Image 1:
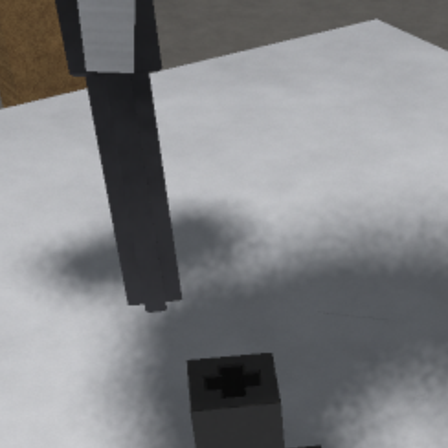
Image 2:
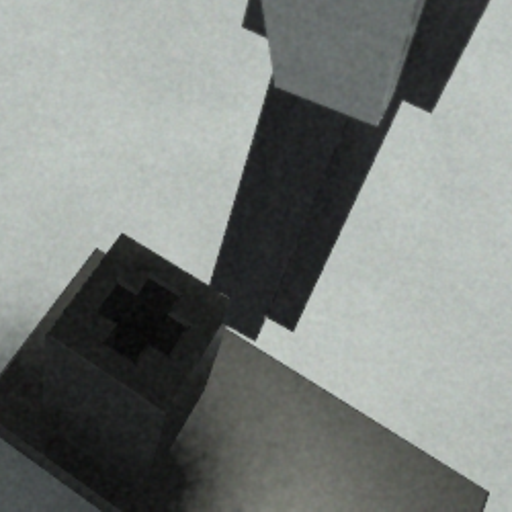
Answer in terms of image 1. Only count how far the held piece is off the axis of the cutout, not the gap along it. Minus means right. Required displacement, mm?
-17.6 mm
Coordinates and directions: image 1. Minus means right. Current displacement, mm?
17.6 mm
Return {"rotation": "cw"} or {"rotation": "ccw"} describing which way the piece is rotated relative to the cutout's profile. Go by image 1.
{"rotation": "ccw"}
